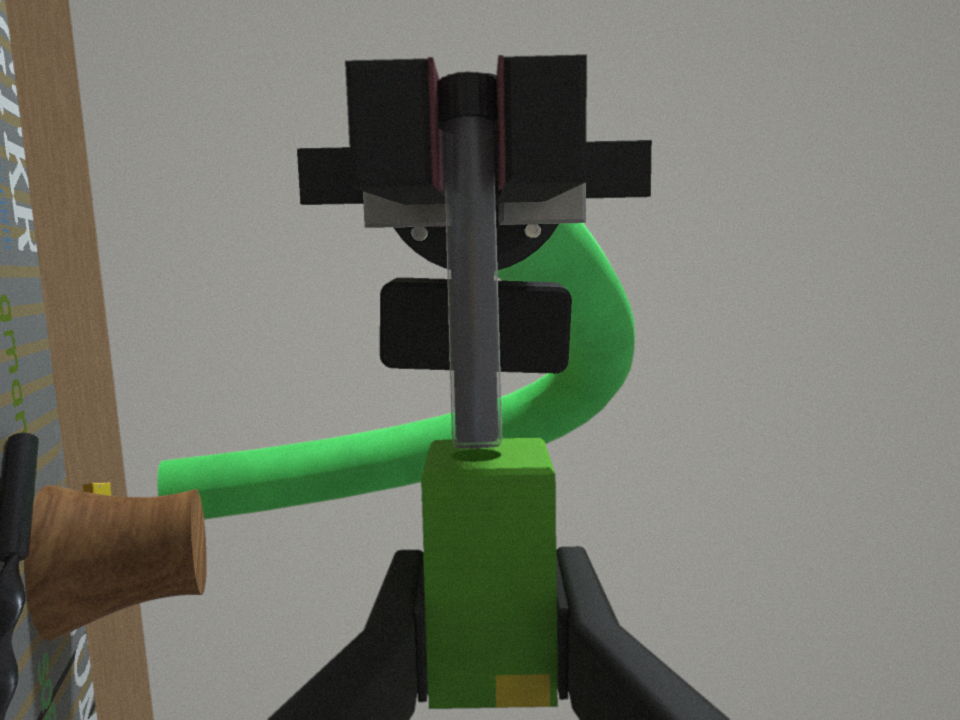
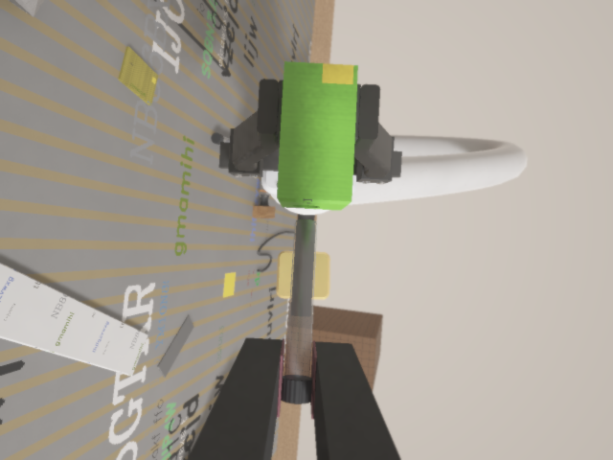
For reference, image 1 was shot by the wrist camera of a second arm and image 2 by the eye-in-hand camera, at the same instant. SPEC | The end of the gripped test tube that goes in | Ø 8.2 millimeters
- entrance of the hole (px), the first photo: (476, 455)
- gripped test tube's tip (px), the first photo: (477, 446)
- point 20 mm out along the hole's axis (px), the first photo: (473, 343)
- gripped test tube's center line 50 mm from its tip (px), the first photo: (468, 141)
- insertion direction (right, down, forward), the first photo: [0.02, 0.99, 0.13]
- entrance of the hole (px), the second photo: (306, 206)
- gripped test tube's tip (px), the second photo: (306, 221)
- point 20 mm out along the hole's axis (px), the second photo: (303, 267)
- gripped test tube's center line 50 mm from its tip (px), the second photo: (297, 368)
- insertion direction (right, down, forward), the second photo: [0.05, -1.00, 0.06]
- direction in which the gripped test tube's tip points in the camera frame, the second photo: [0.06, -0.98, 0.21]
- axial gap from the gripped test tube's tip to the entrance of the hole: 4.4 mm
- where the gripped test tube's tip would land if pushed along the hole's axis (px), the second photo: (306, 209)
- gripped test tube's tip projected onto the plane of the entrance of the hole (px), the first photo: (477, 472)
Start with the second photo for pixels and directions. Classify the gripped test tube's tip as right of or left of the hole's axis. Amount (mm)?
right, 0.3 mm
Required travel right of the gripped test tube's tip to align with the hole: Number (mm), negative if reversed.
-0.3
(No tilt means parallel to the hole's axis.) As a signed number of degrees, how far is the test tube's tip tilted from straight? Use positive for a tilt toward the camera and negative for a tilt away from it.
-8.8°
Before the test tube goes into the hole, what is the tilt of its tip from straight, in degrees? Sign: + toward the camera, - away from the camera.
-8.8°
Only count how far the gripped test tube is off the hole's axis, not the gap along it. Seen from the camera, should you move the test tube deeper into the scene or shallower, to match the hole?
Shallower
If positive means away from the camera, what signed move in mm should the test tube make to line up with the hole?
-11.1 mm
